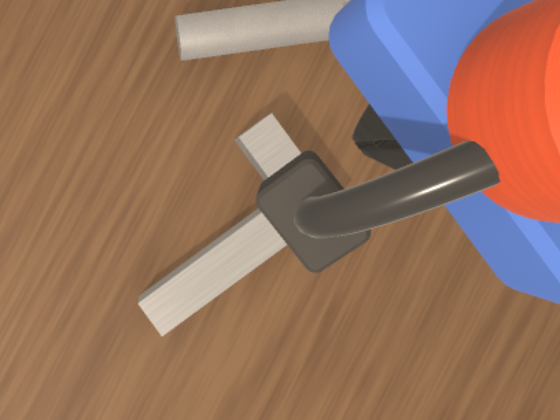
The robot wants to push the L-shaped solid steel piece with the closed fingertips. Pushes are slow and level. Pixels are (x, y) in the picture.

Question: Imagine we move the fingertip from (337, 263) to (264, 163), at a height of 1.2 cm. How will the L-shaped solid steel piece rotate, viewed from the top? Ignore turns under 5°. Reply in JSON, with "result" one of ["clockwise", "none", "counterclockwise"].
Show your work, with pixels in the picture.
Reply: In the picture, it goes mostly up.
The center of mass is at (245, 227).
The push's line passes right of the center of mass.
Pushing up, right of the center of mass, turns it counterclockwise.
Answer: {"result": "counterclockwise"}
